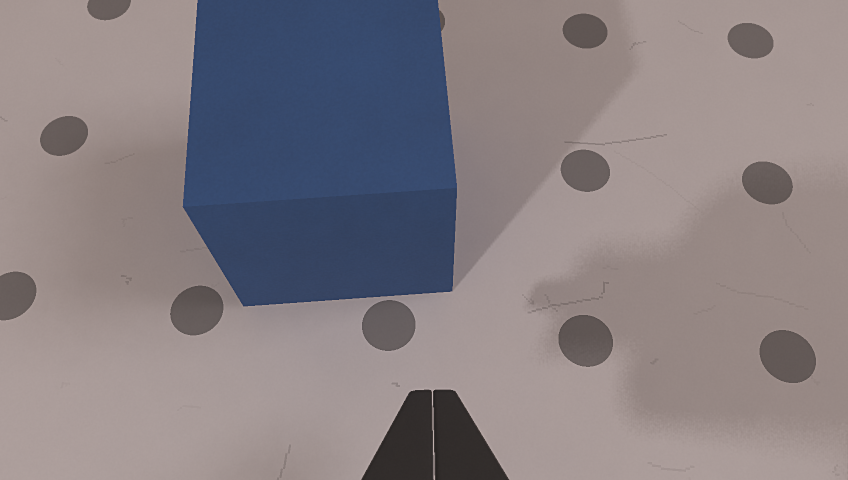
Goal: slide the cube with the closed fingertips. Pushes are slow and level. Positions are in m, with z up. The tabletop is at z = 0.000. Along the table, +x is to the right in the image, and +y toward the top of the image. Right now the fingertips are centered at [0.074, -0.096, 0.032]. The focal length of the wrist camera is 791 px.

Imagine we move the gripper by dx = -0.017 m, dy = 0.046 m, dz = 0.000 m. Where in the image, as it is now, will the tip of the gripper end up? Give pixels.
[357, 202]

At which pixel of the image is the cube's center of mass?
[333, 154]

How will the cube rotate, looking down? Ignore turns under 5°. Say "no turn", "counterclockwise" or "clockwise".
no turn

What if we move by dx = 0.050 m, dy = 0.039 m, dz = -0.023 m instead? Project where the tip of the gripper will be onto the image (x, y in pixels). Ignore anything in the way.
[627, 270]
